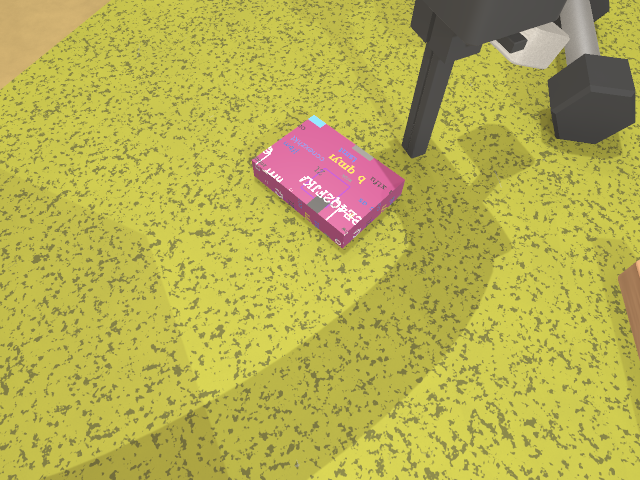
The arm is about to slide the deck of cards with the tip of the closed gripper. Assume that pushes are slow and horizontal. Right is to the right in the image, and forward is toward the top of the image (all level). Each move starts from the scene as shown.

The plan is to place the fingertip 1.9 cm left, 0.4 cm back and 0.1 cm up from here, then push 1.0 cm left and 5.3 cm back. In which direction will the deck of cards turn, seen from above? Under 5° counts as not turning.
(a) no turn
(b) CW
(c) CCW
b

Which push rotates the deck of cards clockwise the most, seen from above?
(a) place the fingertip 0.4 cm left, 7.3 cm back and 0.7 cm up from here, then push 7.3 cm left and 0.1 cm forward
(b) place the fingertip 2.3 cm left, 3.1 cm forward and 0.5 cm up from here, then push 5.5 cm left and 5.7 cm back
(a)

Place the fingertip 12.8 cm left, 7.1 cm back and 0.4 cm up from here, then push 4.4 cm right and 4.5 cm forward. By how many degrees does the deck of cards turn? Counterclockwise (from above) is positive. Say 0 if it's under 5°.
-23

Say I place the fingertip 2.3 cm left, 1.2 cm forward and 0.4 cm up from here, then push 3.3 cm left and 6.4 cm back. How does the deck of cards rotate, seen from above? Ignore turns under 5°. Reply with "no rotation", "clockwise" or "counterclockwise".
clockwise

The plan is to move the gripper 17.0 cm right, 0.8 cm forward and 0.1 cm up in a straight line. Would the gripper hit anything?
Yes.

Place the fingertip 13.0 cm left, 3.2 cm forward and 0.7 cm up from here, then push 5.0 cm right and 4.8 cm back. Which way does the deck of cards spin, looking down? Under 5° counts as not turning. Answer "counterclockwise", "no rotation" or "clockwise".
no rotation

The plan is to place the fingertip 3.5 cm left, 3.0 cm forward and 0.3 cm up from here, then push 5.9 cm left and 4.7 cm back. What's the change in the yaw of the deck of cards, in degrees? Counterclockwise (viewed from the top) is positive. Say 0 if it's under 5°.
43

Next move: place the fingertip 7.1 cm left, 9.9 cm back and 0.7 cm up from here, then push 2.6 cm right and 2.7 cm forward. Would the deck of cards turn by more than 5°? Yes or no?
Yes

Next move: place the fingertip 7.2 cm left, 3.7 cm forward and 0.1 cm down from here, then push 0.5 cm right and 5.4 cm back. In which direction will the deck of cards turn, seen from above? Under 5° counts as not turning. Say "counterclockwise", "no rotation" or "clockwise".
counterclockwise
